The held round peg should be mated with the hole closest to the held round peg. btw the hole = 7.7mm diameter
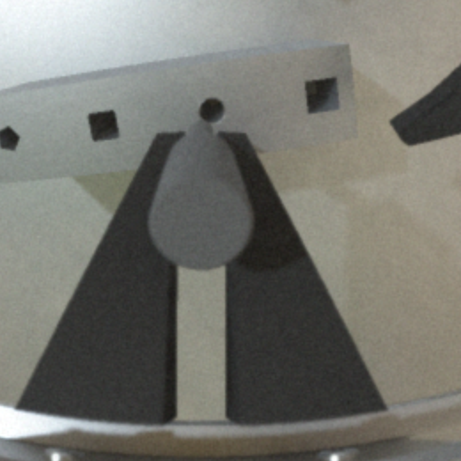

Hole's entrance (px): [212, 111]
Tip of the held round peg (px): [201, 132]
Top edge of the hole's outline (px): [212, 98]
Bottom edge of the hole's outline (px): [211, 123]
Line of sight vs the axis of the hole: 10.3 deg
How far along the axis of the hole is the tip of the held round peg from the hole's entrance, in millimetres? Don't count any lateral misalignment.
Unclear from nearly end-on: roughly 9 to 24 mm. A side view would settle it.
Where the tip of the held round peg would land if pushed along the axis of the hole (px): [203, 122]
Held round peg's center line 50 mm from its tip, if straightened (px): [190, 198]
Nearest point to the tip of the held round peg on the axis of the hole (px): [211, 119]
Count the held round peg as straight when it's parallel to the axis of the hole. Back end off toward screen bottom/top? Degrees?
Toward screen top, 4.1°
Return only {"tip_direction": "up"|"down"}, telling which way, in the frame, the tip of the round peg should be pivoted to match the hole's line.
{"tip_direction": "up"}
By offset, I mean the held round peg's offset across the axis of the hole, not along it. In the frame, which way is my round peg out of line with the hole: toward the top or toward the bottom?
bottom
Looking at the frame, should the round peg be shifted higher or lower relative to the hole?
Higher
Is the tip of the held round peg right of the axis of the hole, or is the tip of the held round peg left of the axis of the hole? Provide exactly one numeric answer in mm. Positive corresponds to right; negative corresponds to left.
-3
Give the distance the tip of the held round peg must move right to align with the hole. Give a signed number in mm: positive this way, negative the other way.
+3
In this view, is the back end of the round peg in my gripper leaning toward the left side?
No
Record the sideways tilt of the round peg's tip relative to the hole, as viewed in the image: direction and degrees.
Left, 2.2°
